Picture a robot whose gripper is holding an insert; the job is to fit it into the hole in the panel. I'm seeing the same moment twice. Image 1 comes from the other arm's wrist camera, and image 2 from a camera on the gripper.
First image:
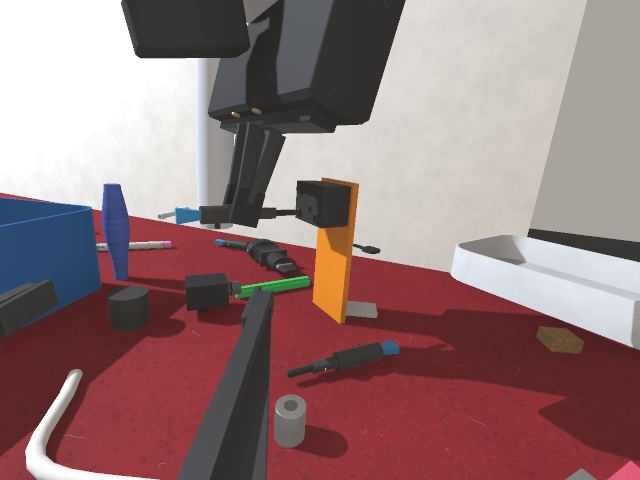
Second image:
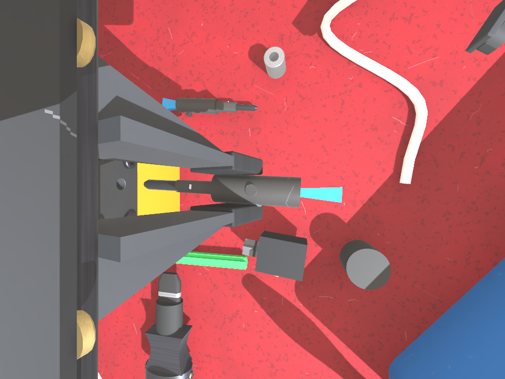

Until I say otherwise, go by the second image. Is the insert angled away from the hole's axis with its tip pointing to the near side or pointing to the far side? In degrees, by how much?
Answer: 0.1 degrees to the far side

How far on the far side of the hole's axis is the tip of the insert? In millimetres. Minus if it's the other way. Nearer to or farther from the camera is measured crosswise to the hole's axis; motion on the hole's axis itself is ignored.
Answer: 1

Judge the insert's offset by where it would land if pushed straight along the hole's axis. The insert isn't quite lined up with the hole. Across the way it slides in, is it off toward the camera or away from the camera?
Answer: away

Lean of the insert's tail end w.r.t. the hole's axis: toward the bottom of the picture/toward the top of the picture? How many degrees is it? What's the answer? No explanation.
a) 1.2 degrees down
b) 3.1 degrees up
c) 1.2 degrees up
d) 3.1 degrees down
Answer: d

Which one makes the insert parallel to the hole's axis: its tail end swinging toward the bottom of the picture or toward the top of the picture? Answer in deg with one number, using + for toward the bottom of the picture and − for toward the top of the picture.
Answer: -3.1

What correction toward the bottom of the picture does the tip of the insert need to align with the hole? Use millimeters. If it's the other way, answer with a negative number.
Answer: 0
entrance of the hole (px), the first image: (309, 210)
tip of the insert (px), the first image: (296, 212)
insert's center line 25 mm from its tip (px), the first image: (260, 213)
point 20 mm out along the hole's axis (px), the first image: (283, 211)
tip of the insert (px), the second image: (145, 184)
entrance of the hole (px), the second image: (121, 184)
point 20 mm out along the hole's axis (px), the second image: (165, 184)
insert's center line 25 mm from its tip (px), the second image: (203, 187)
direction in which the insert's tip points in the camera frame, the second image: [-0.98, -0.05, 0.21]
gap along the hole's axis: 10 mm
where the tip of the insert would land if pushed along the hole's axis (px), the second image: (123, 184)
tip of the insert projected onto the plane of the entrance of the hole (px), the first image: (309, 211)

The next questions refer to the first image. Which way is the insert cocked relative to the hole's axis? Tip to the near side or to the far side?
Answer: near side

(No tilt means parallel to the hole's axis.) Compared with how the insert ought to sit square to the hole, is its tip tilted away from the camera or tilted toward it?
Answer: Toward it
